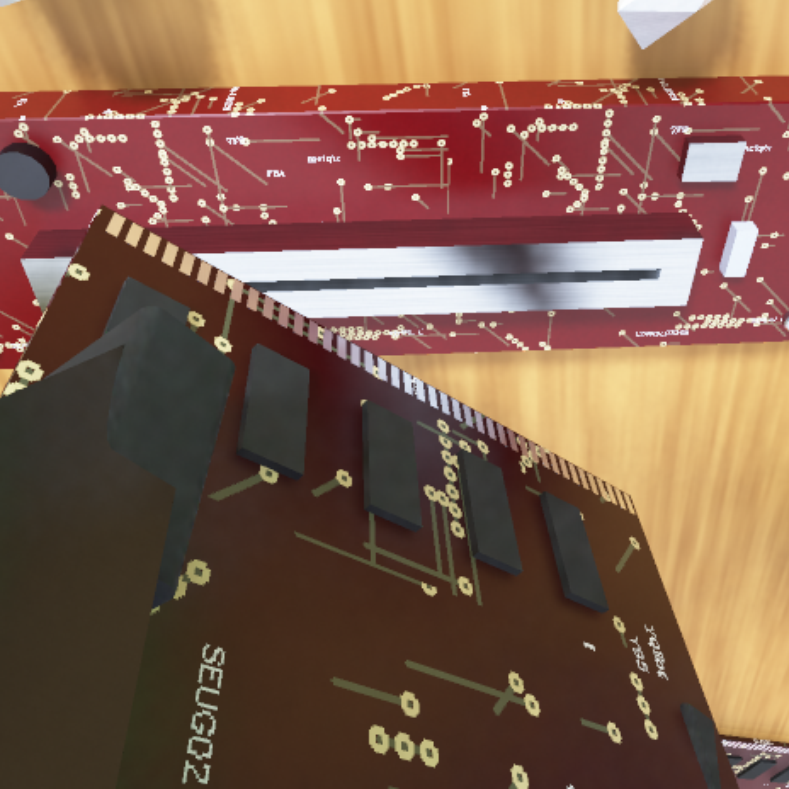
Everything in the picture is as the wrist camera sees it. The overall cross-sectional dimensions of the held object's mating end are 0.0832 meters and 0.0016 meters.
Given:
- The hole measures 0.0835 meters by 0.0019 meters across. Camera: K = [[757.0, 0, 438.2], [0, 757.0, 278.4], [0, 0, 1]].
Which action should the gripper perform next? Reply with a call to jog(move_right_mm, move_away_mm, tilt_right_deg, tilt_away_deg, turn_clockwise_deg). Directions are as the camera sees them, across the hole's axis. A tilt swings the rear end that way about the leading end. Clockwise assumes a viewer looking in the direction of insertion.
jog(-5.7, -2.4, -3, 2, -41)
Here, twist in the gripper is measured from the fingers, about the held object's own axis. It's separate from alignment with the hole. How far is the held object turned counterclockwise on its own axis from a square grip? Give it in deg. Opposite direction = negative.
12
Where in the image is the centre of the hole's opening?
x=370, y=283
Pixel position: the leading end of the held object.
x=412, y=380
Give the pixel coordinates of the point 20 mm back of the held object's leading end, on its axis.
x=425, y=511
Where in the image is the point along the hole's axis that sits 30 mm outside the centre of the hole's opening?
x=364, y=448
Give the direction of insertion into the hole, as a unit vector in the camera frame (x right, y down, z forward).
[-0.05, -0.60, 0.79]
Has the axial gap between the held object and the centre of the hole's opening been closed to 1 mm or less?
No
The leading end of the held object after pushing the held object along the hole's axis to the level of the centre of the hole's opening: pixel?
x=409, y=296
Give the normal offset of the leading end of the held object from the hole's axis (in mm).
6.2
